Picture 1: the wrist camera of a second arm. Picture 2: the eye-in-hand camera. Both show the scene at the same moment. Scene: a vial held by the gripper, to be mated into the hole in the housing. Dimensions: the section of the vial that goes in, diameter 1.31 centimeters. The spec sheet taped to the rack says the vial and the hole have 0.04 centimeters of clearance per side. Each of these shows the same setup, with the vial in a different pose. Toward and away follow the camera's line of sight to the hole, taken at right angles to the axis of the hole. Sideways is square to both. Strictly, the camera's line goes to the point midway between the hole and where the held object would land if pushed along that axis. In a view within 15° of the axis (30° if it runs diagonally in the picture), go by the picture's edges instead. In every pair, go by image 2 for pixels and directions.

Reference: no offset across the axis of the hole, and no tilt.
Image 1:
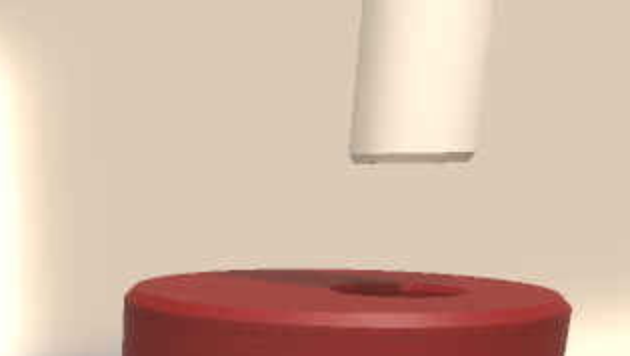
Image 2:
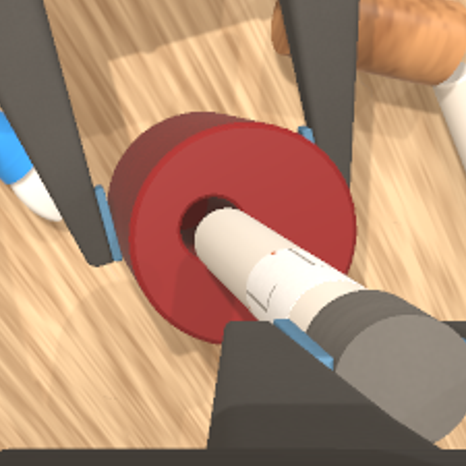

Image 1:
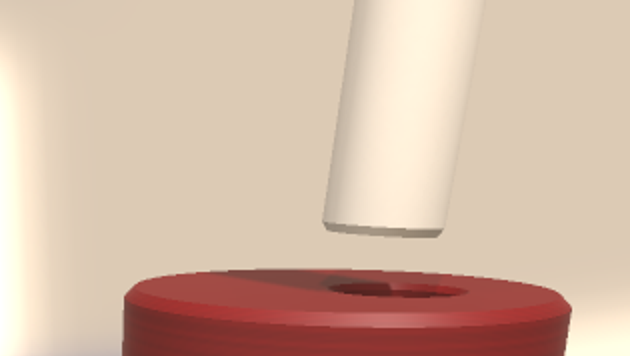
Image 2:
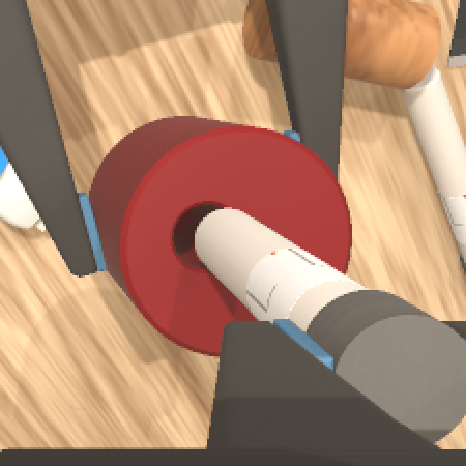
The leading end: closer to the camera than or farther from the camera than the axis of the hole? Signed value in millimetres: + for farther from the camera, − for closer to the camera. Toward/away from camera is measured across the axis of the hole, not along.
1.7
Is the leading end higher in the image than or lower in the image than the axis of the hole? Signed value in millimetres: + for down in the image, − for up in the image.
-1.6
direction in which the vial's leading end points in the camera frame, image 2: [0.01, -0.20, 0.98]
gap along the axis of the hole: 6.4 mm

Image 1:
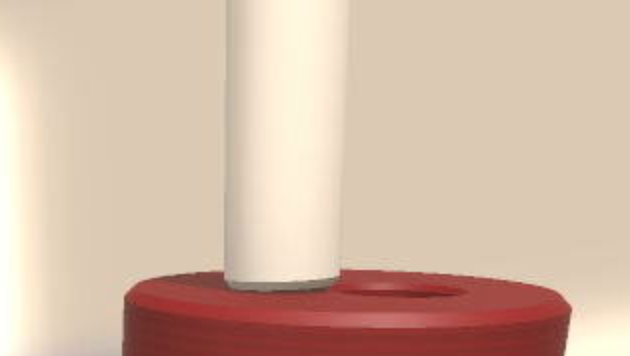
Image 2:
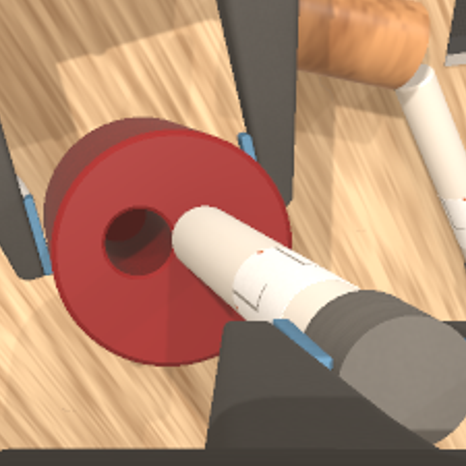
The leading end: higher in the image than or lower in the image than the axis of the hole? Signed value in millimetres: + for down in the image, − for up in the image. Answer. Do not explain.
-1.3
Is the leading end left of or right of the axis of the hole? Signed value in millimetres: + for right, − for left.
12.9
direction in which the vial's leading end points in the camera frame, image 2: [-0.04, -0.20, 0.98]
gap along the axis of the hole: 0.4 mm

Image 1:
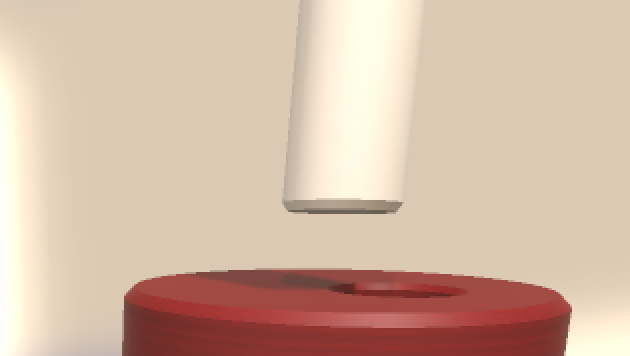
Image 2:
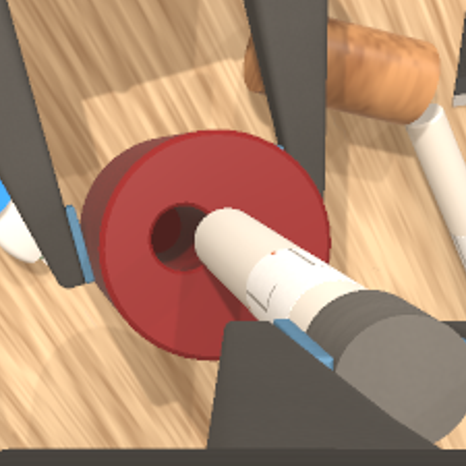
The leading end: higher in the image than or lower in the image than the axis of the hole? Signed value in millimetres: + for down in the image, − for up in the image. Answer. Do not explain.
-0.4
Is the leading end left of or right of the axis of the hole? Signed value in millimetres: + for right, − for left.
6.9
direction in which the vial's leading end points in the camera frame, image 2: [0.01, -0.20, 0.98]
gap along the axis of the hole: 8.8 mm

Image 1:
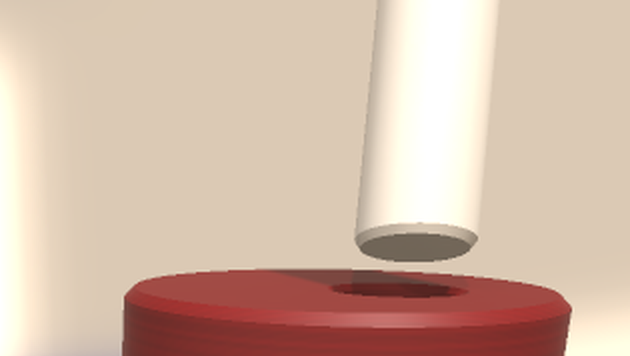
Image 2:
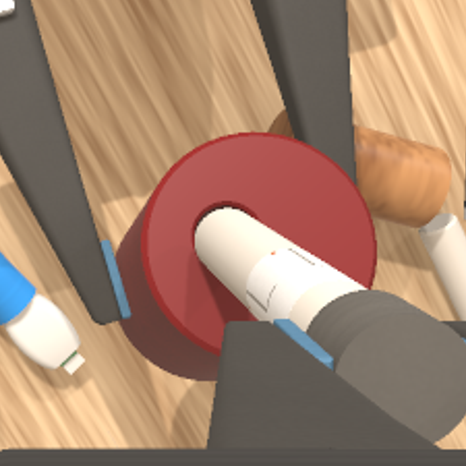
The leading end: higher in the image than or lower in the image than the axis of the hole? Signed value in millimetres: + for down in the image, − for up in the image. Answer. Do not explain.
1.5
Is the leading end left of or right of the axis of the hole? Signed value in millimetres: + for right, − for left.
-1.6
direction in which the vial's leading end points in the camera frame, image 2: [0.01, -0.20, 0.98]
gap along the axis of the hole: 4.6 mm
